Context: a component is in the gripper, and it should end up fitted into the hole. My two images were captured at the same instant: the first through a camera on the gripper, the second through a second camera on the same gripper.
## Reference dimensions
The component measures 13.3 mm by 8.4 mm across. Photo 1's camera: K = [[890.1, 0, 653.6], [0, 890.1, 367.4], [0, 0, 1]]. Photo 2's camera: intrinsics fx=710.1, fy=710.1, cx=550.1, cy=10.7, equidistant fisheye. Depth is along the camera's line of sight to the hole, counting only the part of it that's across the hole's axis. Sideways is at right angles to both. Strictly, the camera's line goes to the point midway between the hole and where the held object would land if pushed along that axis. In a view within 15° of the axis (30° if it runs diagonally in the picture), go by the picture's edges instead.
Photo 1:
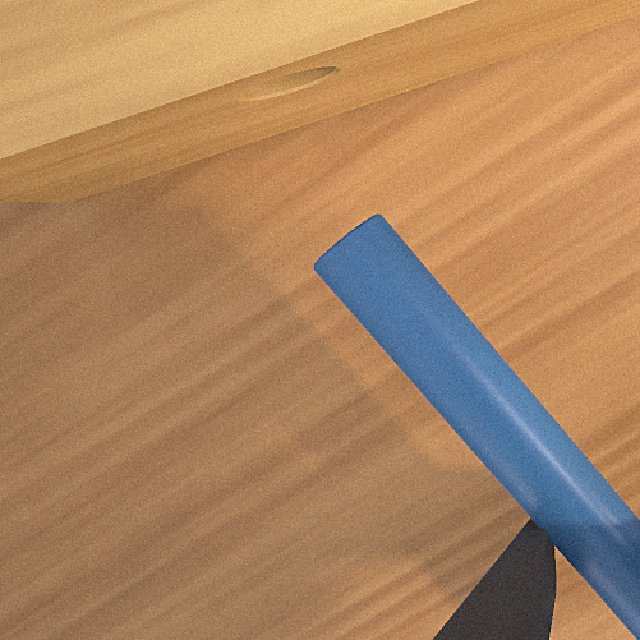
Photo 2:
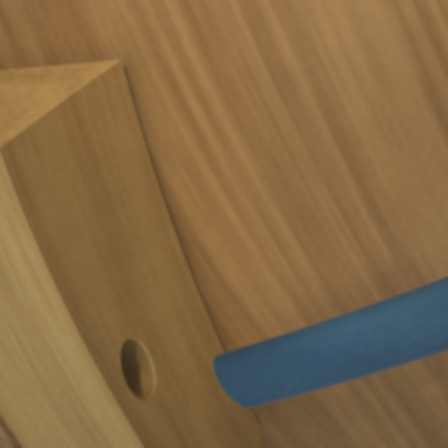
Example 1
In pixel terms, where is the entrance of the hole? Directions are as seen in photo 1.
(288, 84)
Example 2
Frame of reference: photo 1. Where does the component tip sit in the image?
(345, 239)
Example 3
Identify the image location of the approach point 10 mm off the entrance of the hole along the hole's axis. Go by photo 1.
(313, 151)
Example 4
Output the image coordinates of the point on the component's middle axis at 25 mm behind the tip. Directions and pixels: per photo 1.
(454, 366)
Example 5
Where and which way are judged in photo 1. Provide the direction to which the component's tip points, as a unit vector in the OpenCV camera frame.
[-0.62, -0.77, -0.17]
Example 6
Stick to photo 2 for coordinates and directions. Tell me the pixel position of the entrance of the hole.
(138, 369)
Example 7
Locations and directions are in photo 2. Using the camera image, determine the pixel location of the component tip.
(234, 381)
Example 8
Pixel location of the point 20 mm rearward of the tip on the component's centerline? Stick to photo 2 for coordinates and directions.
(311, 359)
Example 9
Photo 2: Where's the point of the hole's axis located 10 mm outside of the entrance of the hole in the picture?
(177, 374)
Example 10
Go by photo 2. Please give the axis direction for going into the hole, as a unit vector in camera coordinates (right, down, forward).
[-1.00, 0.09, 0.01]
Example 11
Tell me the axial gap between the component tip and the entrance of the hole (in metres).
0.024
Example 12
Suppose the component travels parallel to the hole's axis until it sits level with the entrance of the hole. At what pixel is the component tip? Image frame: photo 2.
(137, 371)
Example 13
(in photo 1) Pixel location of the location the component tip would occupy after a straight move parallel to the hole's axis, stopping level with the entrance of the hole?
(286, 83)
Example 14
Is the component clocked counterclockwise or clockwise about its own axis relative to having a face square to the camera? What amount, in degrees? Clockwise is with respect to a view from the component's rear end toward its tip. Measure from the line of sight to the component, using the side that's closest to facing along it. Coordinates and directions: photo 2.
34° counterclockwise
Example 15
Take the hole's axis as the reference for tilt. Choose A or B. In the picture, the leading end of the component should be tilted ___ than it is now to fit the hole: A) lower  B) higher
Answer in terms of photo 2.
B
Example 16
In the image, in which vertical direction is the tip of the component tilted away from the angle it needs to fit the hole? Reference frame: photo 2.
Down
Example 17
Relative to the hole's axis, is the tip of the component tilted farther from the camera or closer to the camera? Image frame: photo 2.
farther
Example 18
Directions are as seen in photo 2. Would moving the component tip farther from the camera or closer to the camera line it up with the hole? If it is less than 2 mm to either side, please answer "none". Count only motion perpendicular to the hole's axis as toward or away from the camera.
none
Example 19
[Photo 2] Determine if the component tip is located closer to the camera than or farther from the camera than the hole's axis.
closer
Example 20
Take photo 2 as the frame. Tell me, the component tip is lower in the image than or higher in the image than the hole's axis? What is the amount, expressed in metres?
0.001 m lower
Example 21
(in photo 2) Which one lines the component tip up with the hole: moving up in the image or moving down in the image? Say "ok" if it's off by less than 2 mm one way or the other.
ok
